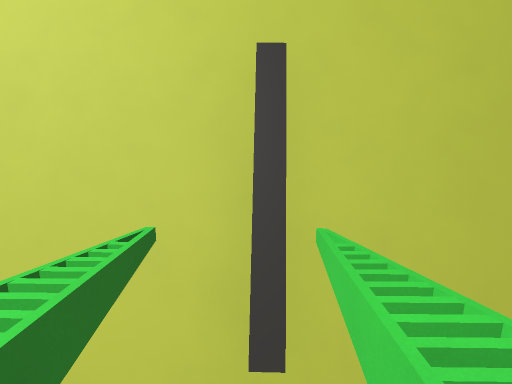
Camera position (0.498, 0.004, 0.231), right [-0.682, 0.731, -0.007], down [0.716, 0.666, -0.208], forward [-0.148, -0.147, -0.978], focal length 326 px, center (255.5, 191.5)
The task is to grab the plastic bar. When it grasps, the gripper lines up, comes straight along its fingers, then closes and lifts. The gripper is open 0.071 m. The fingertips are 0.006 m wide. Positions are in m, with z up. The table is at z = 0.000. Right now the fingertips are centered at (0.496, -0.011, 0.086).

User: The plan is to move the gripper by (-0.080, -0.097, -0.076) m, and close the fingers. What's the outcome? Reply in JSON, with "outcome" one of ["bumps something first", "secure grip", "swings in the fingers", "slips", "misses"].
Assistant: {"outcome": "bumps something first"}

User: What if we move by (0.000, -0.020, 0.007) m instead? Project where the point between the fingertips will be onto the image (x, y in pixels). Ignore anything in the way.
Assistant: (201, 201)

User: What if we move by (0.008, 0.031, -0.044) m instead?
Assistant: (271, 289)

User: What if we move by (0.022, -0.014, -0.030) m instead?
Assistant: (192, 251)

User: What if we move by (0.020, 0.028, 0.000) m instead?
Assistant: (249, 314)
